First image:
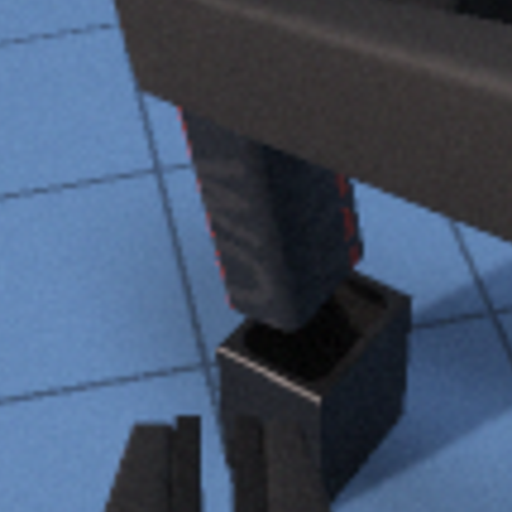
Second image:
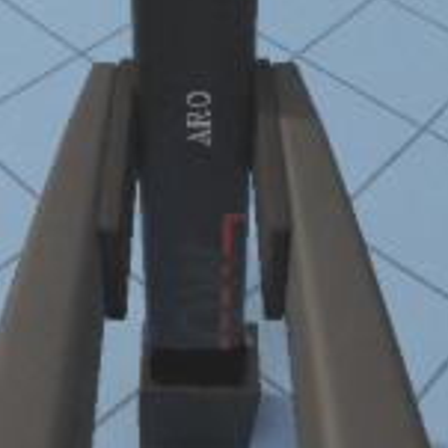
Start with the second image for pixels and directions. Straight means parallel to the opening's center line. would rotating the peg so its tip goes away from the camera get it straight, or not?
yes
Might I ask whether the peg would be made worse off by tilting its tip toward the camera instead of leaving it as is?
Yes
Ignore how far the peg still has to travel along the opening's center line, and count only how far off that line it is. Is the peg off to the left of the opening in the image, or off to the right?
It's off to the left.
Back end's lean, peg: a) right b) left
b
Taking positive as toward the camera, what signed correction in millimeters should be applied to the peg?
+1.8 mm
